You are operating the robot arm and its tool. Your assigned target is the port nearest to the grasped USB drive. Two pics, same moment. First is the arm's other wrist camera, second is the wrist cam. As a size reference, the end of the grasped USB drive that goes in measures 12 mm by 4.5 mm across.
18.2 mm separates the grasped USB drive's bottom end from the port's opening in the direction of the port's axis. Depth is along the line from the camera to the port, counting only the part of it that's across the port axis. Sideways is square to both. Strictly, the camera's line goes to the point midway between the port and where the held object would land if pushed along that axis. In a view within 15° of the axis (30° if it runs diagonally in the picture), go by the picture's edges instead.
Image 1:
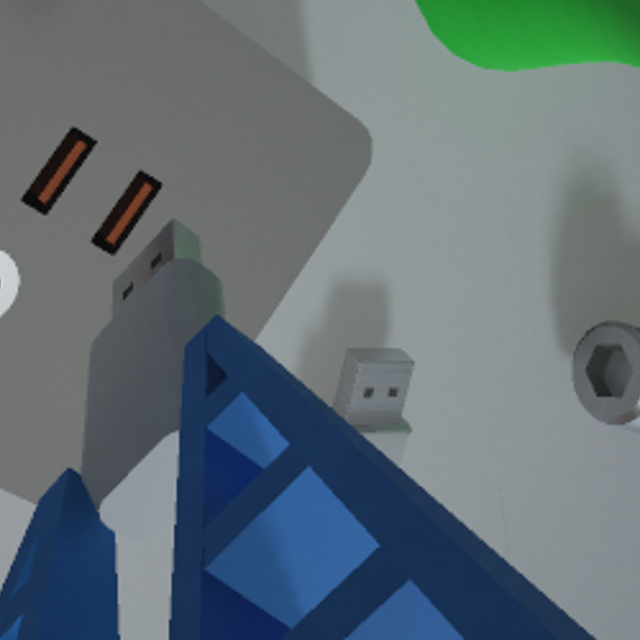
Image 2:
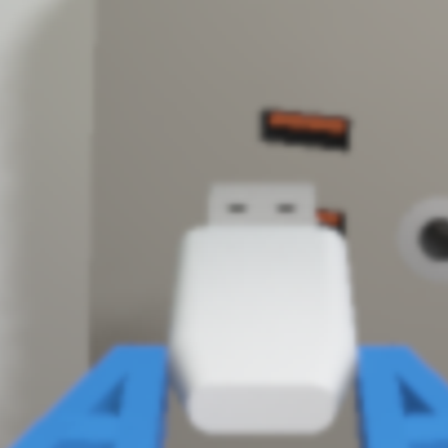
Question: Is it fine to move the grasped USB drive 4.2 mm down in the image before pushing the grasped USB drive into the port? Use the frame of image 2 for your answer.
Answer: Not yet. That move goes the wrong way. Swing the grasped USB drive's tail end 17° left and 15° up in the image, pivoting on its tip. Move the grasped USB drive 4.2 mm up in the image. Then guide it straight in.
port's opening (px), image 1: [127, 212]
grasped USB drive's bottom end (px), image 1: [156, 259]
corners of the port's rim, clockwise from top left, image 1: [140, 168], [163, 184], [114, 256], [89, 242]
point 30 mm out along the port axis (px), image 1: [222, 320]
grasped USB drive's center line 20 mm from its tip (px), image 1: [157, 365]
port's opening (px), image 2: [305, 130]
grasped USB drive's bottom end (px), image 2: [261, 198]
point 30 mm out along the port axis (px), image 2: [228, 191]
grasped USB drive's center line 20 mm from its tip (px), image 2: [261, 299]
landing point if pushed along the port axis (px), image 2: [304, 161]
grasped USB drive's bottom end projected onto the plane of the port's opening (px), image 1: [104, 200]
